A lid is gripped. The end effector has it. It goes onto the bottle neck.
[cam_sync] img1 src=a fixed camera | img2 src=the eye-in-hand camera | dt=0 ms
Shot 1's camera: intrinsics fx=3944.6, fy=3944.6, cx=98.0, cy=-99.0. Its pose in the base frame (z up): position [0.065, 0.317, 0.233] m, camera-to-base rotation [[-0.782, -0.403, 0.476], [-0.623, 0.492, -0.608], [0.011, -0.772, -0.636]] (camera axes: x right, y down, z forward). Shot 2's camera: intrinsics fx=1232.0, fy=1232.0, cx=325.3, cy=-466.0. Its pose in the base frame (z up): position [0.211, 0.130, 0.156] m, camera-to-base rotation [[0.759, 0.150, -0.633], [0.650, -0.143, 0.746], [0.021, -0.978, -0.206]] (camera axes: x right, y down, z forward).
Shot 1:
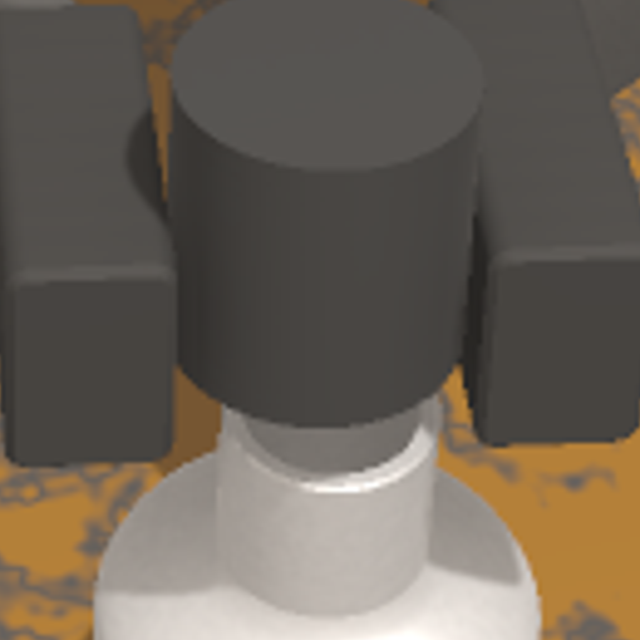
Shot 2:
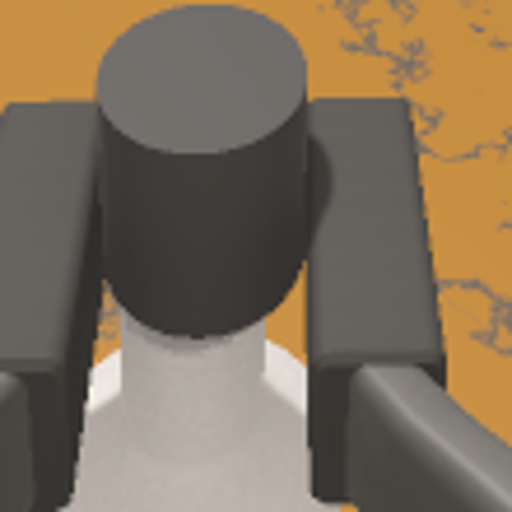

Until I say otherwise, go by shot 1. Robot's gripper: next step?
Swing the lid's rear end 5 degrees toward the viewer, pivoting on its lower end. Move the lid 0.0013 m to the right and 0.0008 m toward the viewer. Then push it straight on.
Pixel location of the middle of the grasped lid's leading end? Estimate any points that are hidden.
[313, 332]
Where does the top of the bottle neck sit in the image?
[331, 407]
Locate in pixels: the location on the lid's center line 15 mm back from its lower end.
[325, 113]
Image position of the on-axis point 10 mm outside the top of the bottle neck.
[340, 278]
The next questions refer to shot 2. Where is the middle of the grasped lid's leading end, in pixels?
[205, 250]
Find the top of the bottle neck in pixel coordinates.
[192, 291]
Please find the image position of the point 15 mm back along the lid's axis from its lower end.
[203, 100]
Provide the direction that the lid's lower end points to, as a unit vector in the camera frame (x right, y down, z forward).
[-0.02, 0.96, 0.29]
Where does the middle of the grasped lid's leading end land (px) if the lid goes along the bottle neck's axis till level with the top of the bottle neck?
[205, 301]
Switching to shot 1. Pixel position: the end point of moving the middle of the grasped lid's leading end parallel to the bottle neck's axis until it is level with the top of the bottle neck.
[309, 395]
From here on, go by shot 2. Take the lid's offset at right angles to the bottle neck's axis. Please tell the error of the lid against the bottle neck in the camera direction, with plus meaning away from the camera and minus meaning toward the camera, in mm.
-1.1 mm
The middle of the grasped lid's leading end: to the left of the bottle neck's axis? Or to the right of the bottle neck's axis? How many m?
Right, 0.0010 m
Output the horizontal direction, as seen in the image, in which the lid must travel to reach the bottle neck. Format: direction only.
left
